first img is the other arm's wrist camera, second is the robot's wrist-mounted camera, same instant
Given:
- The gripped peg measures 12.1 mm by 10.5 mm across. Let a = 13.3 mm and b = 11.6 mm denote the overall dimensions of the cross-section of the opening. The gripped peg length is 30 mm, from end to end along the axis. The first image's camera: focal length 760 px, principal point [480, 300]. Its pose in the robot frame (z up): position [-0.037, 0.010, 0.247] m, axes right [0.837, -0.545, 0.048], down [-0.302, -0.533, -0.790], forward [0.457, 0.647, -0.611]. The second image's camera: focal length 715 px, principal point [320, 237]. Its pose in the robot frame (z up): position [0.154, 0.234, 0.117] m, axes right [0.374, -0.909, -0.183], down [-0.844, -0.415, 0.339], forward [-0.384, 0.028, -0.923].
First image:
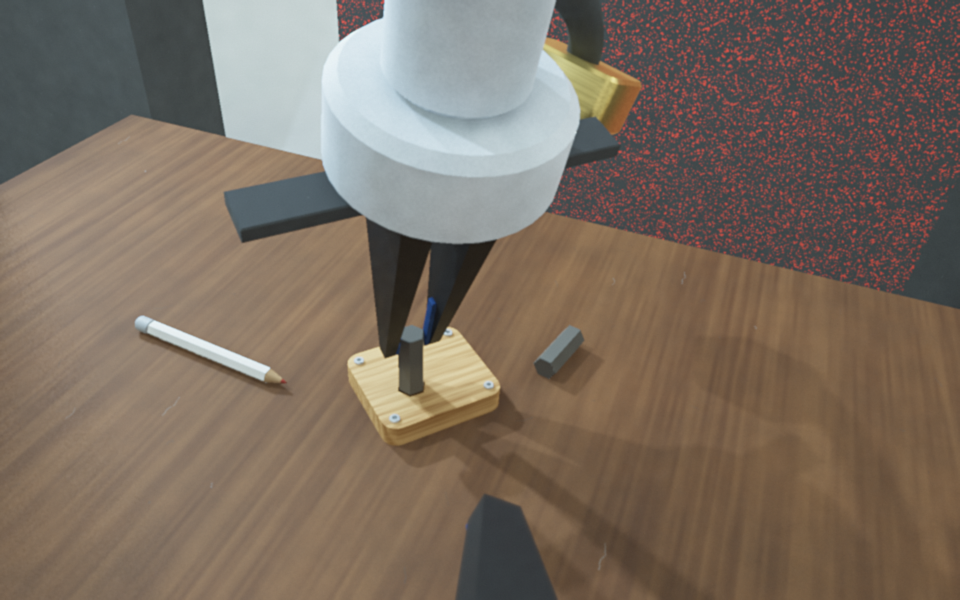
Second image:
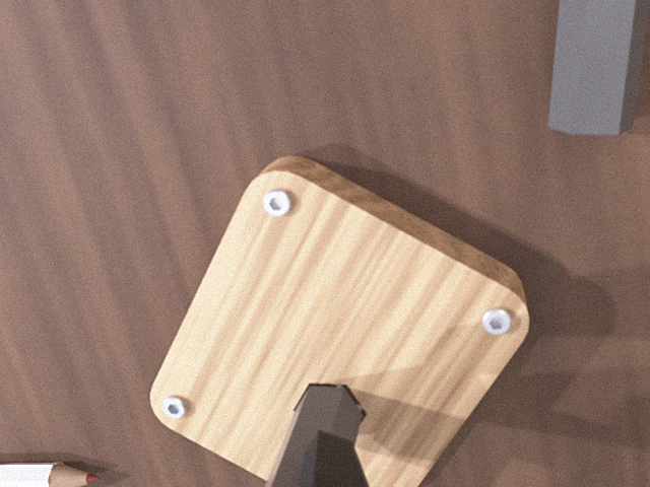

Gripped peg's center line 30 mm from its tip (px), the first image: [410, 333]
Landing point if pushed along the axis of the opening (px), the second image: [328, 411]
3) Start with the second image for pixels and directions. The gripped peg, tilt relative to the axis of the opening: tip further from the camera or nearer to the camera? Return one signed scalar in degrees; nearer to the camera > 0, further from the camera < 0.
0
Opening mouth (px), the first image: [411, 386]
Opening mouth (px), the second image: [329, 412]
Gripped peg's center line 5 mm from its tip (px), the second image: [323, 428]
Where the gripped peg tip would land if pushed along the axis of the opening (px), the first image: [411, 385]
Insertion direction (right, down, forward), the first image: [-0.05, 0.79, 0.61]
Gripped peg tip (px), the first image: [411, 385]
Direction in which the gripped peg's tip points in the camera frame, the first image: [-0.05, 0.79, 0.61]
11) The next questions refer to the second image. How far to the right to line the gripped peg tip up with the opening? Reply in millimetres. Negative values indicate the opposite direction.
0
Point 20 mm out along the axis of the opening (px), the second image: [307, 486]
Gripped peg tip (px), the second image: [328, 411]
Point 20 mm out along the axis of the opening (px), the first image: [411, 352]
